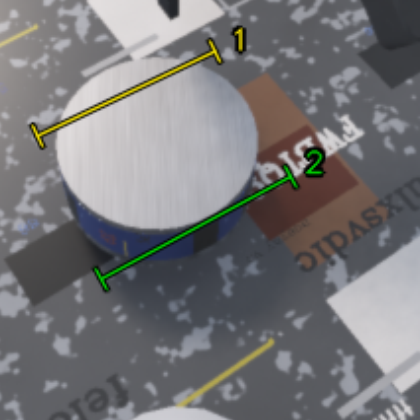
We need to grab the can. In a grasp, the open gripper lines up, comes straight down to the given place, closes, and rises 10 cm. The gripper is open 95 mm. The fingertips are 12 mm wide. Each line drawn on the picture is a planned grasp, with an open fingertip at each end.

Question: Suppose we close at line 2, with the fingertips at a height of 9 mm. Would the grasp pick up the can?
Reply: No
